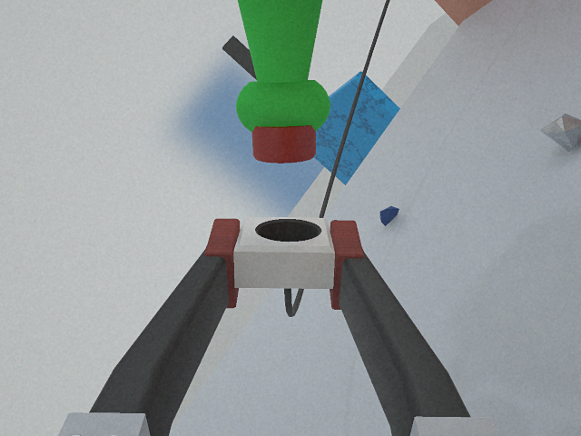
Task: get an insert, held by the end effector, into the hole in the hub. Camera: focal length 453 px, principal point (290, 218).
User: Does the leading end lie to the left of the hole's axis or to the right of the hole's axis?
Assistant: Left

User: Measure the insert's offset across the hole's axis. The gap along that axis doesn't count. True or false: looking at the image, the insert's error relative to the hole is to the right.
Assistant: False

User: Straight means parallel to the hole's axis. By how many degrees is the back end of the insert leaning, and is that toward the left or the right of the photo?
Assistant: 2°, toward the left.
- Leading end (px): (284, 156)
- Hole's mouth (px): (288, 229)
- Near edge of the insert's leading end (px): (284, 163)
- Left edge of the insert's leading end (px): (254, 157)
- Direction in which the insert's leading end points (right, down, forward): [0.02, 0.94, 0.34]
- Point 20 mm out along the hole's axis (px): (289, 179)
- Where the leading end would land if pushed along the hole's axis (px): (283, 228)
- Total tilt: 2°
